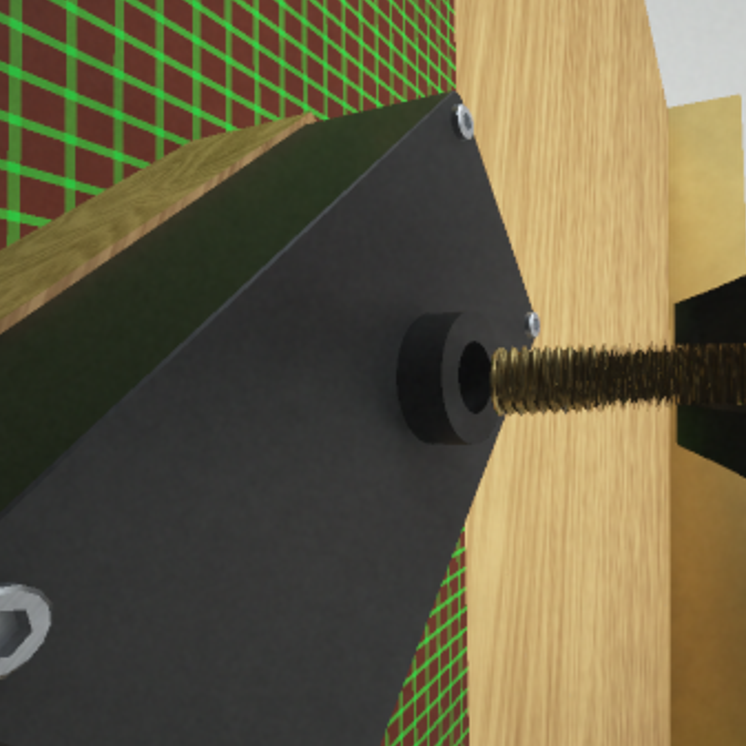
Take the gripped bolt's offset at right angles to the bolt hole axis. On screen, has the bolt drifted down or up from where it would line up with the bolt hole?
Down
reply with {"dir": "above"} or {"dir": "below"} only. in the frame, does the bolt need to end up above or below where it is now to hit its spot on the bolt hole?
{"dir": "above"}
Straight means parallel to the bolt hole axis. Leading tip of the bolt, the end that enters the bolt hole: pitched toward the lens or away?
Toward the lens
